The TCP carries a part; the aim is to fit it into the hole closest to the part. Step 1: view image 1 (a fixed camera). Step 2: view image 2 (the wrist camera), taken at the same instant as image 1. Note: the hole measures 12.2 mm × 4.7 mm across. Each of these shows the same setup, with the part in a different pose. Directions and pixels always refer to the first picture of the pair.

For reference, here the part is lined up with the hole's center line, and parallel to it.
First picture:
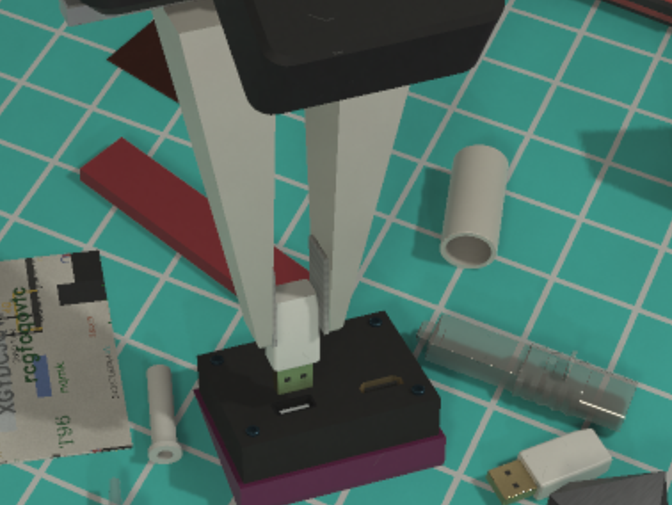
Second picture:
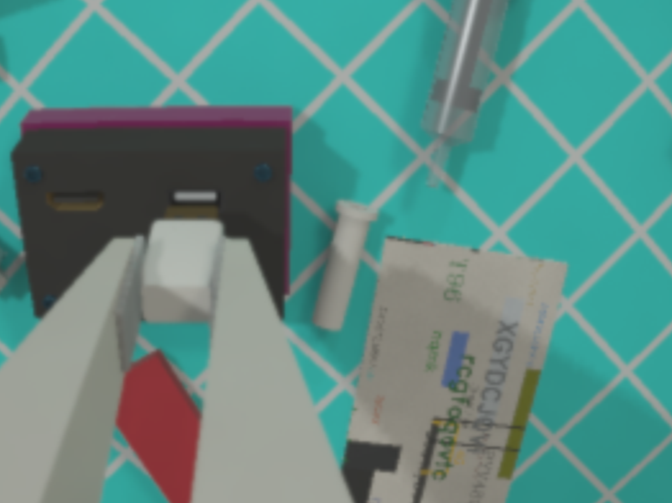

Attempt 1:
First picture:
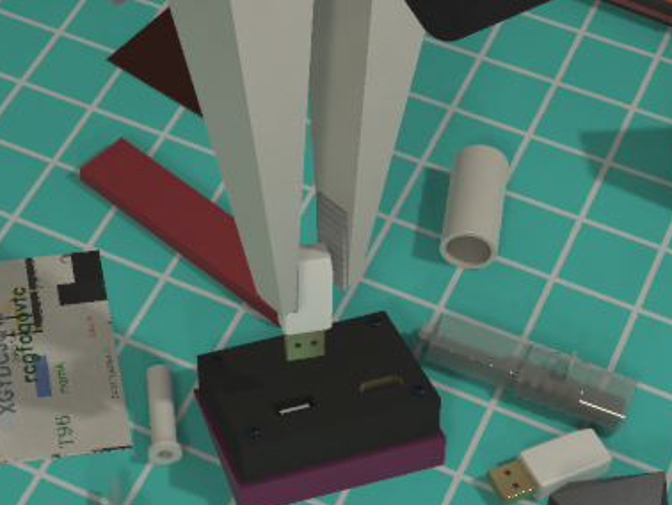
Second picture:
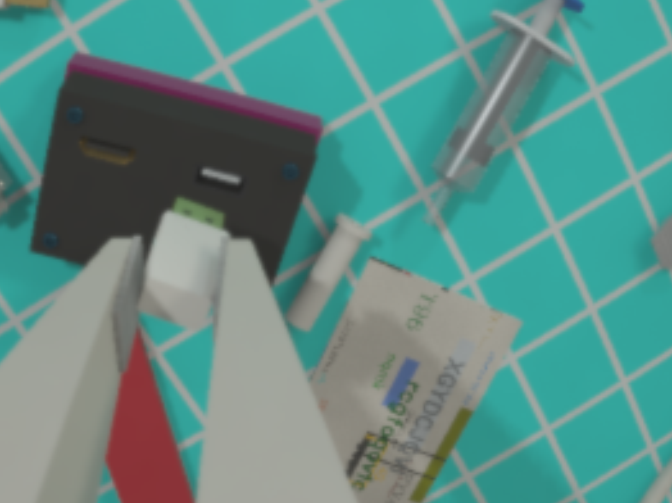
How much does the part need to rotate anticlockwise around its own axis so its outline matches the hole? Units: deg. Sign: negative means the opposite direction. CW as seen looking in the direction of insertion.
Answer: 5.0
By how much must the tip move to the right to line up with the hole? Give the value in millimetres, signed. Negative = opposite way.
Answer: -3.6
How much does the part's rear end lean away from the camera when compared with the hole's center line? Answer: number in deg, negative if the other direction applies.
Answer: 2.4

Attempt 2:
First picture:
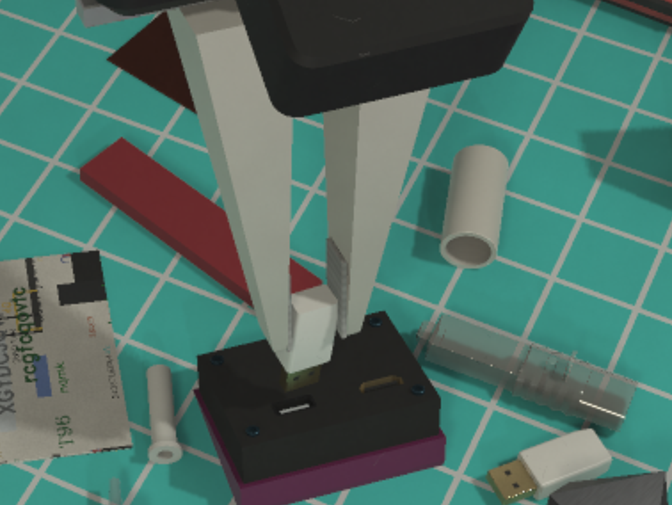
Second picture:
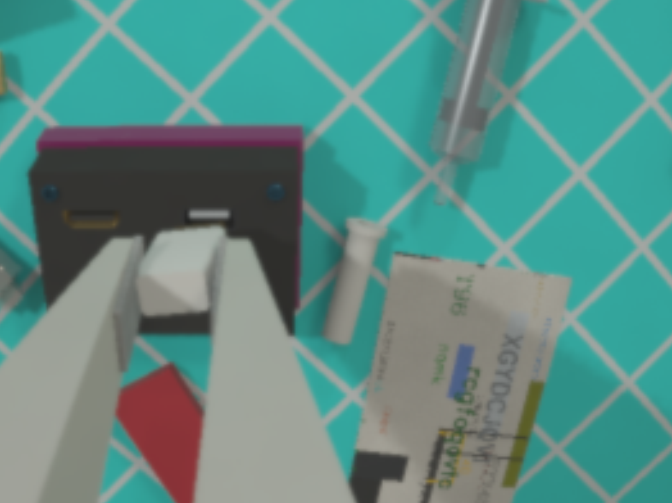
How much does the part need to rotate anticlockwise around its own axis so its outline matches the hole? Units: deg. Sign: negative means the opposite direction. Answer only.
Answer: -7.5
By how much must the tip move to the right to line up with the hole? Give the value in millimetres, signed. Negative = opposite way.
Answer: -1.7
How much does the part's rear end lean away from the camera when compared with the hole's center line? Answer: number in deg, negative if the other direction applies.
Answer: -8.5

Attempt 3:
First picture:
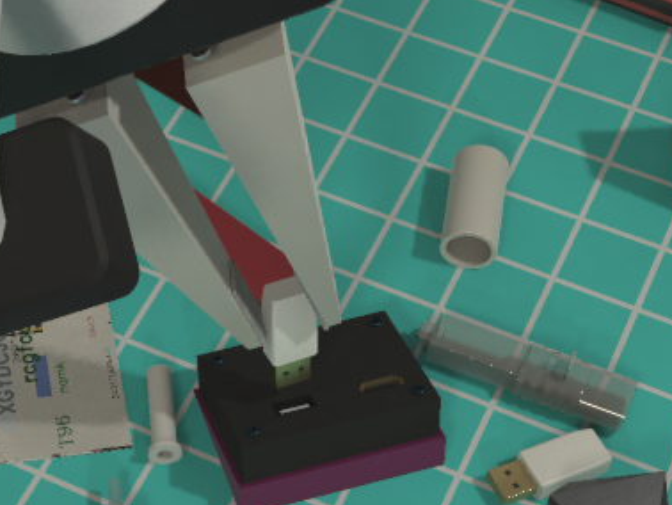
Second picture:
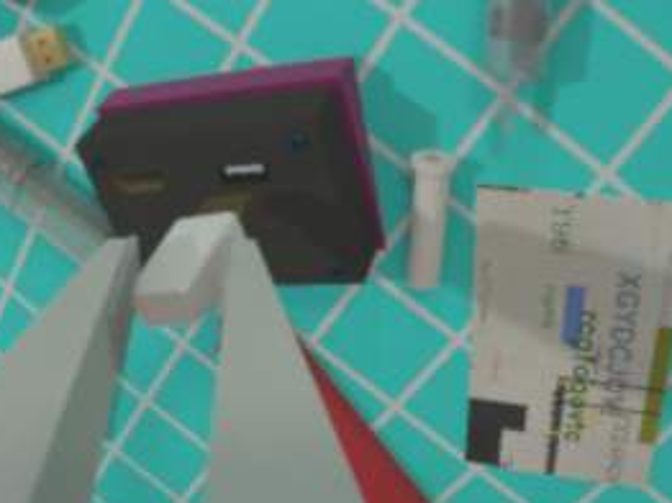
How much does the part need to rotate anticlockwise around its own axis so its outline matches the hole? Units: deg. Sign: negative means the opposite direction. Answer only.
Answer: -4.3
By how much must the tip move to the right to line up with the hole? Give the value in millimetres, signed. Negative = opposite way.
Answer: 0.7
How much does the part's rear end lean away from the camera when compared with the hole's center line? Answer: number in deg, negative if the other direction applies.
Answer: -2.8

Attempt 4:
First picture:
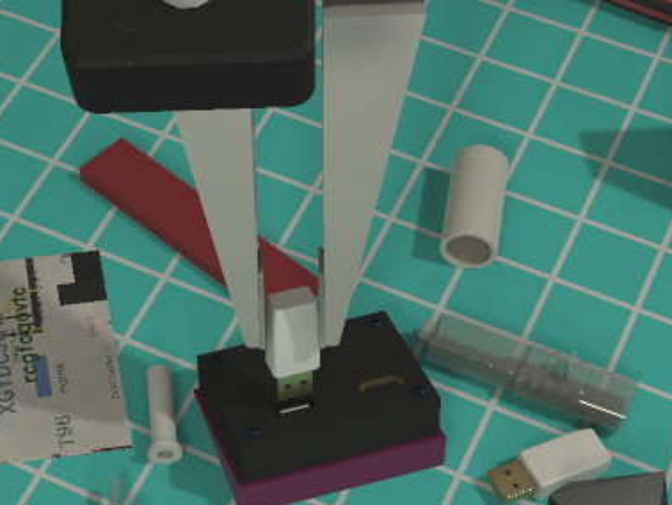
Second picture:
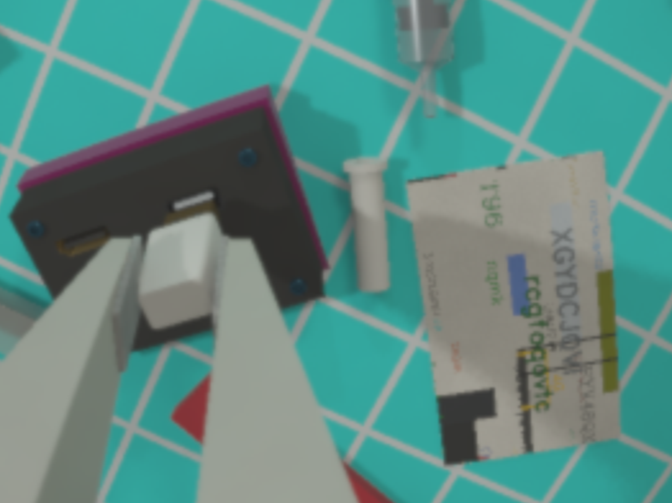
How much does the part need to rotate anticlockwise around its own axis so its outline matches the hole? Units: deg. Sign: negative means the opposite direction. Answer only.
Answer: 0.0
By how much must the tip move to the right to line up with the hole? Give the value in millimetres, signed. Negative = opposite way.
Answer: 0.0
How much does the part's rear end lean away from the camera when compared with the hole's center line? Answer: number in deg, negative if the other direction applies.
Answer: -0.1
